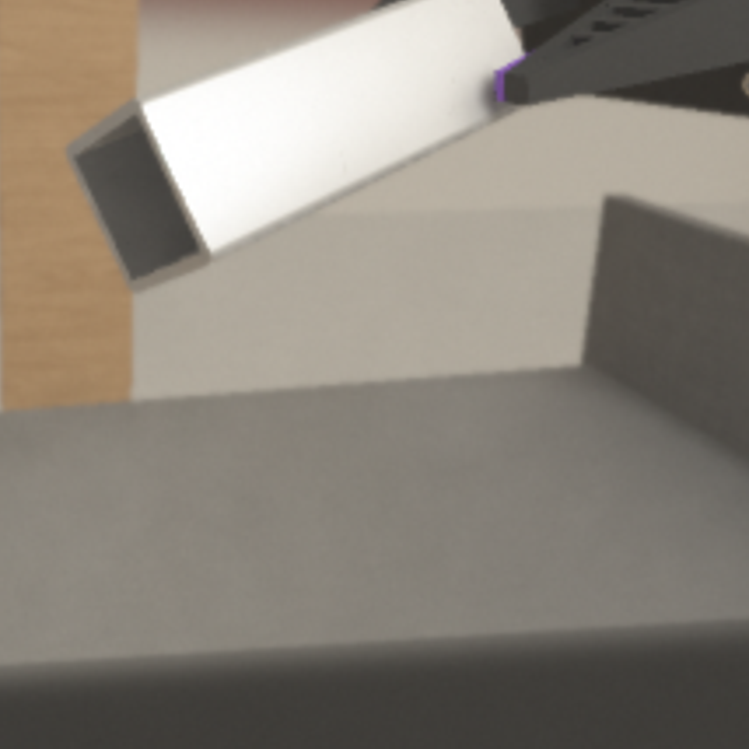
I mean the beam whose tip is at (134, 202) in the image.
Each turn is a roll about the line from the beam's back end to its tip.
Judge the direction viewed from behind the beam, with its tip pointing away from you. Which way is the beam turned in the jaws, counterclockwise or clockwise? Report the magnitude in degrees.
clockwise, 27°
